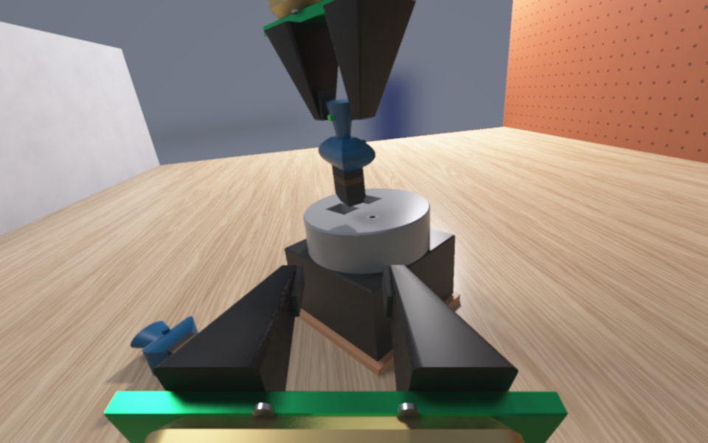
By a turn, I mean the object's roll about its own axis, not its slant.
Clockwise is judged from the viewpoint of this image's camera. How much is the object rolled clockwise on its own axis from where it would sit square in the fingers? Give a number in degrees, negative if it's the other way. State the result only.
17
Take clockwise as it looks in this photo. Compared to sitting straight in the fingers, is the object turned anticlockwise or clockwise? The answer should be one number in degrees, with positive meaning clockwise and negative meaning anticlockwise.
17
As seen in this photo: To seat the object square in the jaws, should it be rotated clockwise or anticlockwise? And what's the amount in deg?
Anticlockwise, 17 degrees
